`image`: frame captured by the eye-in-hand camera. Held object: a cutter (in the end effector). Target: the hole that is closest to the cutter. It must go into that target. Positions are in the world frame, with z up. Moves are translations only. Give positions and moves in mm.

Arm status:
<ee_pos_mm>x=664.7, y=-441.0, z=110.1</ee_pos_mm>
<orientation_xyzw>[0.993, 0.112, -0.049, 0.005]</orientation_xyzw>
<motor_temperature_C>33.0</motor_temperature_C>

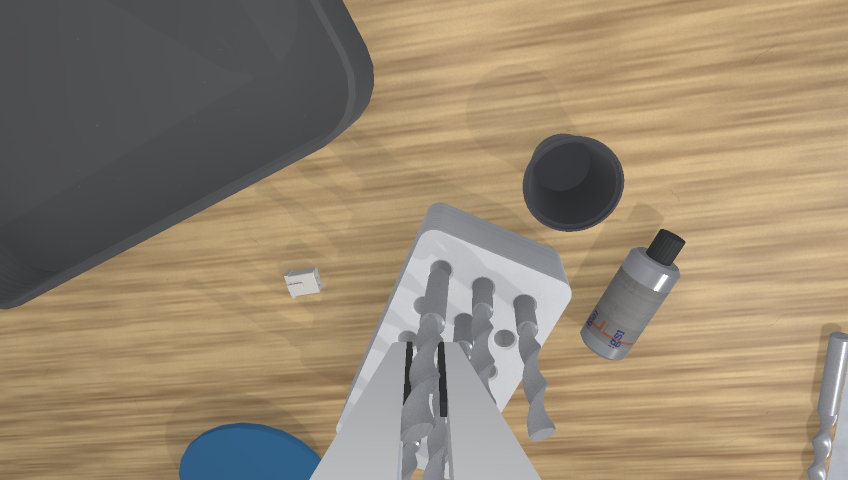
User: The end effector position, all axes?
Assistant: x=664.7, y=-441.0, z=110.1
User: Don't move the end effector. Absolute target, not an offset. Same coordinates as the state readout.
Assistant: x=664.7, y=-441.0, z=110.1
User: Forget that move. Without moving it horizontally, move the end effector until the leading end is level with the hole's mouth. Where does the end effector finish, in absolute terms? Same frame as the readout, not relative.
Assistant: x=664.7, y=-441.0, z=100.0
